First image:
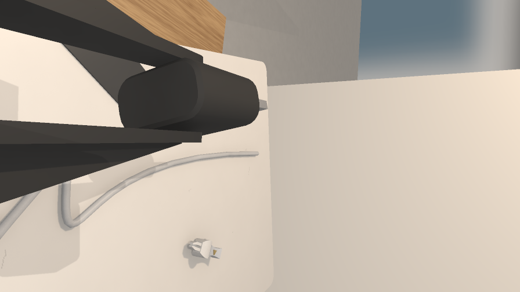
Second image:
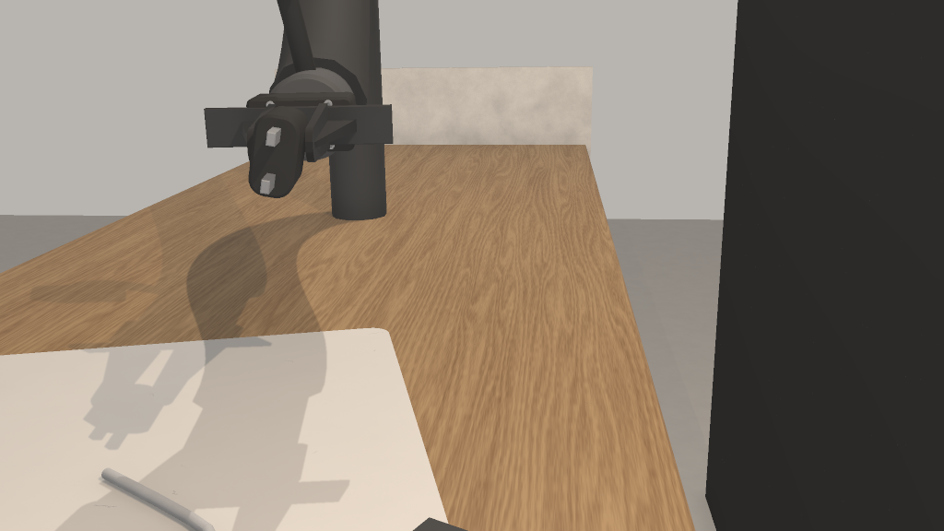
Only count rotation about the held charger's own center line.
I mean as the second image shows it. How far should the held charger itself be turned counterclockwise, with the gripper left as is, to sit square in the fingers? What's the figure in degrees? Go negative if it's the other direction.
10.9

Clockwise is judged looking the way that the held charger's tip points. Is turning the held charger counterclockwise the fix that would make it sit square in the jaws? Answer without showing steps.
No

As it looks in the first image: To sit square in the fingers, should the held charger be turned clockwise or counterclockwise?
Clockwise

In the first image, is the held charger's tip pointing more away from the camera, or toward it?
Away
